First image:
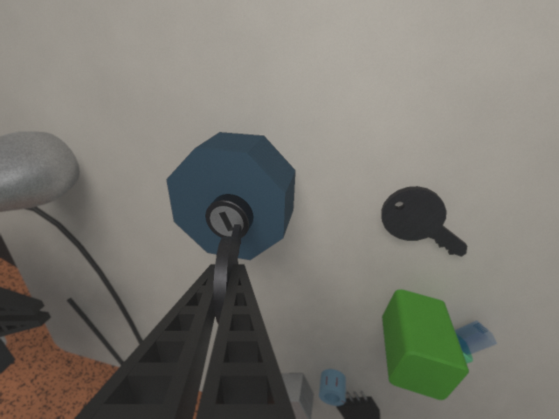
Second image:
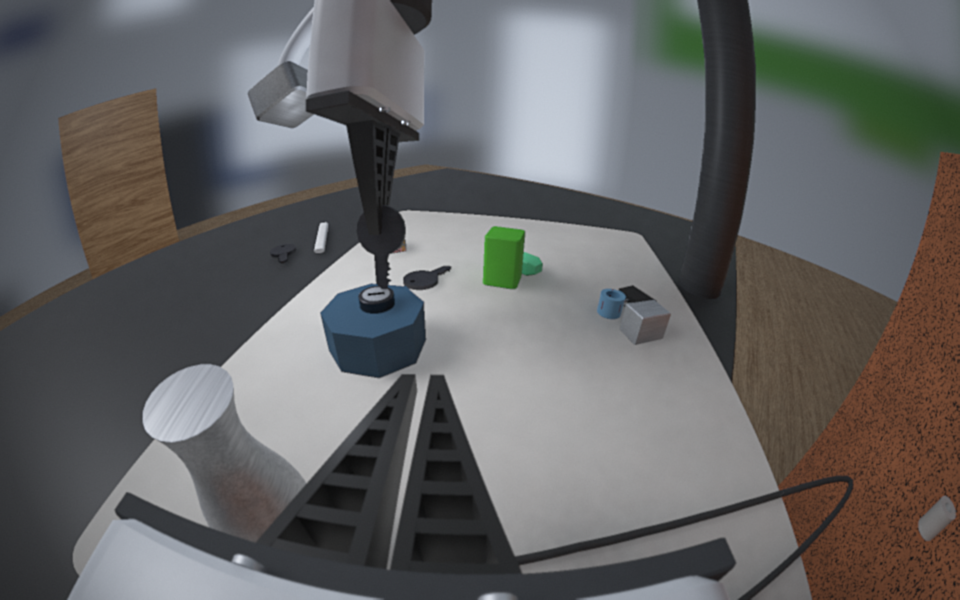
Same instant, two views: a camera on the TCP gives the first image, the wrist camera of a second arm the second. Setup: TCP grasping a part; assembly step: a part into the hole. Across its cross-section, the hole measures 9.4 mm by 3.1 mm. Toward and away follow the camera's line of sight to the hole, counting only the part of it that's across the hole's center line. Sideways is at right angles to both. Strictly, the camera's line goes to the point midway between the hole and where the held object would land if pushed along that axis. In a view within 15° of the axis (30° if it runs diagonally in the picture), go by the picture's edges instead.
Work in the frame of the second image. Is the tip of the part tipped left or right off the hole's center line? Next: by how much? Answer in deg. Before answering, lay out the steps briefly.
Tip at (384, 288)
20 mm back along its center line: (382, 252)
If it were straight, that would be at (381, 254)
The difference has a component of 1.1 px right
At about 1.9 px/mm, that's 1.1 / 1.9 = 0.6 mm
Its tail end leans asin(0.6 / 20) = 2° that way, so its tip points left
Answer: 2° left

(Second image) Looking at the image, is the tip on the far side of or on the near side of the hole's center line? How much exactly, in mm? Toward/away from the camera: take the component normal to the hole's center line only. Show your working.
The second image: tip at (384, 288), hole at (376, 293)
The first image: tip at (238, 230), hole at (226, 221)
Let g be the gap along the axis, d the offset away from the second image's camera, and s the offset to the right in the second image
s ≈ 4.9 mm
In the second image it looks 2.2 mm out along the axis: 0.88 g + 0.47 d - 0.01 s = 2.2
In the first image it looks 0.0 mm out along the axis: 0.63 g - 0.65 d + 0.43 s = 0.0
Solving: g = 0.5 mm, d = 3.8 mm
Answer: 3.8 mm to the far side

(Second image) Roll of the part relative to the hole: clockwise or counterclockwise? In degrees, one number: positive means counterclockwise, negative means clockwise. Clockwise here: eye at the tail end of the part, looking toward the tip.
-21

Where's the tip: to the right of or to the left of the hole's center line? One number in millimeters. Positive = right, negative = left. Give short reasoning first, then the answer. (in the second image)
Tip at (384, 288), hole at (376, 293)
Gap along the axis ≈ 0.5 mm
Pushed straight in, it lands at (384, 289)
Its miss has a component of 9.0 px right
Scale that way ≈ 1.85 px/mm
Offset = 9.0 / 1.85 = 4.9 mm
Answer: 4.9

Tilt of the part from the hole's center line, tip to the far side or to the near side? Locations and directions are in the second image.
near side

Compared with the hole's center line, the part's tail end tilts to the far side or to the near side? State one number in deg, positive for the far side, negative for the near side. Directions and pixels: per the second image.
14

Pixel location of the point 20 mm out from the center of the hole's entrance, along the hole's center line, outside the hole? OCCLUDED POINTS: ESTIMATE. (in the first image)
(205, 250)

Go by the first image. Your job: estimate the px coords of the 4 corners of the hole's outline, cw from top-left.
(218, 212), (225, 211), (234, 230), (228, 231)

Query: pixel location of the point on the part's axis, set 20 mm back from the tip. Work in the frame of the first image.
(232, 258)

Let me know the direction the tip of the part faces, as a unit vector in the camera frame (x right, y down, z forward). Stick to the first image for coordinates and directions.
[0.00, -0.42, 0.91]

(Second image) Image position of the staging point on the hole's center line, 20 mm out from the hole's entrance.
(372, 259)

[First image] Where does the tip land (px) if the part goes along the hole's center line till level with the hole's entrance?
(239, 229)
